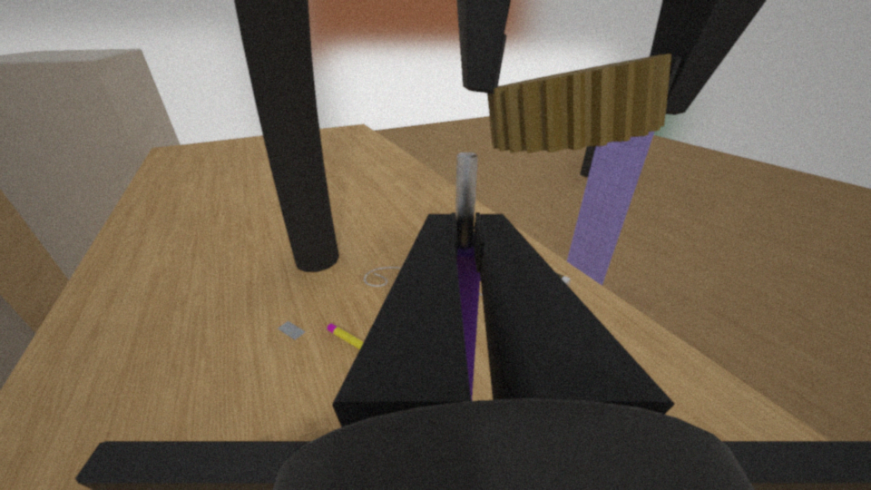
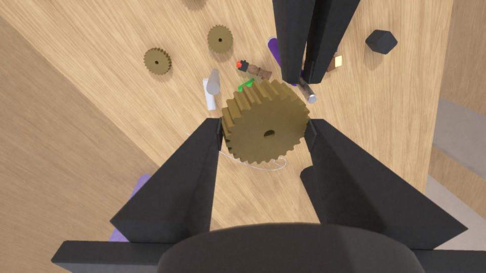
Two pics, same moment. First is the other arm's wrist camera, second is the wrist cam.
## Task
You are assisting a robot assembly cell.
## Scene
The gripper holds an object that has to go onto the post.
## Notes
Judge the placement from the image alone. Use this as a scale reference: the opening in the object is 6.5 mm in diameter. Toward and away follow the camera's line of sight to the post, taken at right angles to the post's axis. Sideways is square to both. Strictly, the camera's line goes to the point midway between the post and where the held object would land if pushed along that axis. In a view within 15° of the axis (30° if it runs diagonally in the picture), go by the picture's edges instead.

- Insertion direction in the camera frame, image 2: [-0.08, -0.66, 0.75]
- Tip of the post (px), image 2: (312, 99)
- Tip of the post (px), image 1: (467, 153)
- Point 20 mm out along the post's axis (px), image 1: (470, 78)
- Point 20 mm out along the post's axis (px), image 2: (325, 118)
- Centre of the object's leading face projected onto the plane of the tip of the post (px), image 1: (568, 148)
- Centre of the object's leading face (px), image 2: (259, 116)
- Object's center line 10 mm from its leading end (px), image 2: (264, 126)
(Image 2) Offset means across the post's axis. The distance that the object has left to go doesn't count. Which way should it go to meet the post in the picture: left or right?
Right
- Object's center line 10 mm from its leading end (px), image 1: (570, 99)
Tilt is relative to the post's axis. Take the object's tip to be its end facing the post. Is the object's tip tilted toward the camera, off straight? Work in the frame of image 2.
Yes.
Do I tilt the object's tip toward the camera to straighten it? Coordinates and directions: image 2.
No.
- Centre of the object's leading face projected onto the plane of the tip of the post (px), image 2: (258, 112)
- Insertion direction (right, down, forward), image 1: [0.00, 0.90, 0.43]
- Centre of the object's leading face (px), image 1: (570, 133)
